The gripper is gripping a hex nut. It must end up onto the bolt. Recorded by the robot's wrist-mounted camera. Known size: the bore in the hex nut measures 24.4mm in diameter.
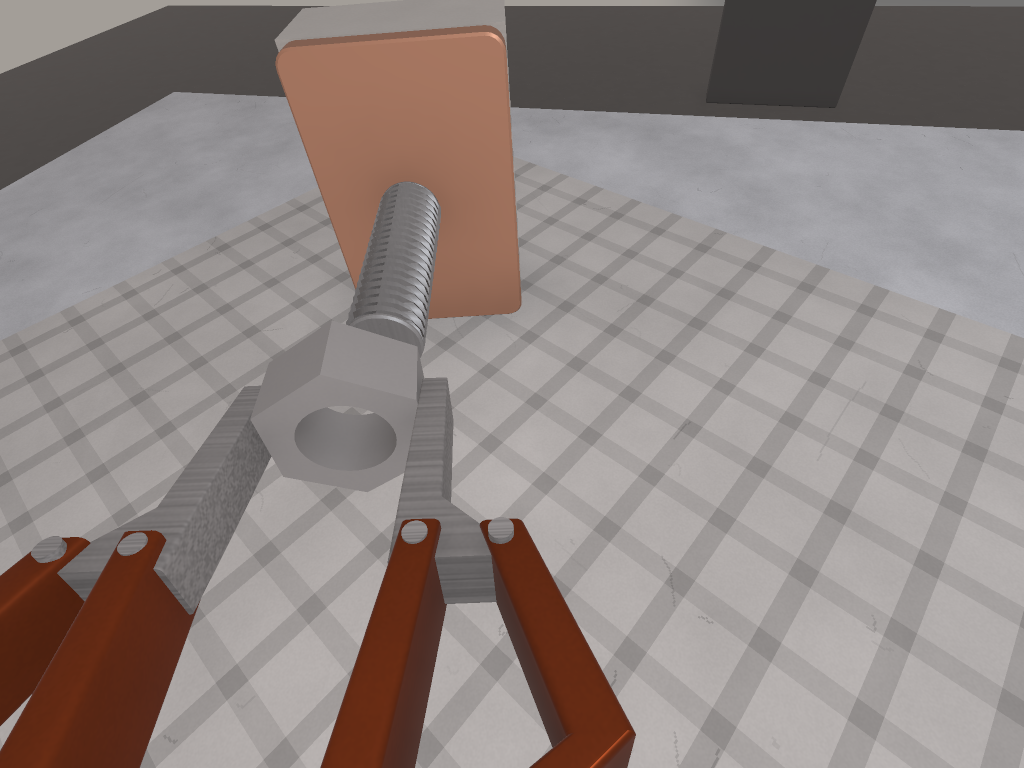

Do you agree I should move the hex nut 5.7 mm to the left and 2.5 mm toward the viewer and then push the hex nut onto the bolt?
Not yet. That move goes the wrong way. Tilt the hex nut's rear end 3 degrees to the left and 7 degrees away from the viewer, pivoting on its leading end. Shift the hex nut 5.7 mm to the right and 2.5 mm toward the viewer. Then slide it straight on.
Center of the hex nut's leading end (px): [354, 384]
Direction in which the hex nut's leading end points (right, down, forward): [-0.12, -0.68, 0.72]
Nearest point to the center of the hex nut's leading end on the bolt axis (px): [376, 382]
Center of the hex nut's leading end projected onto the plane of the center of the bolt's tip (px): [363, 347]
